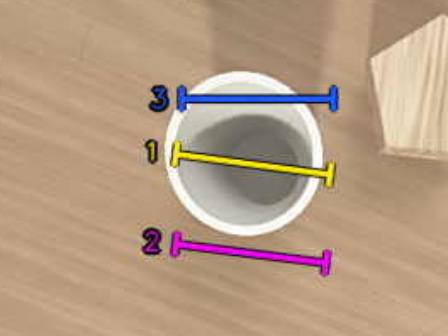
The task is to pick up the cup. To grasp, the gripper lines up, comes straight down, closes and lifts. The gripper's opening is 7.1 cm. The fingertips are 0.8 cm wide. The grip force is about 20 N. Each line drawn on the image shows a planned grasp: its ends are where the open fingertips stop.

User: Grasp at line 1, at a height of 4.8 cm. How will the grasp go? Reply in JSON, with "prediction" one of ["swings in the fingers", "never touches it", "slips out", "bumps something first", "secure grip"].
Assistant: {"prediction": "secure grip"}
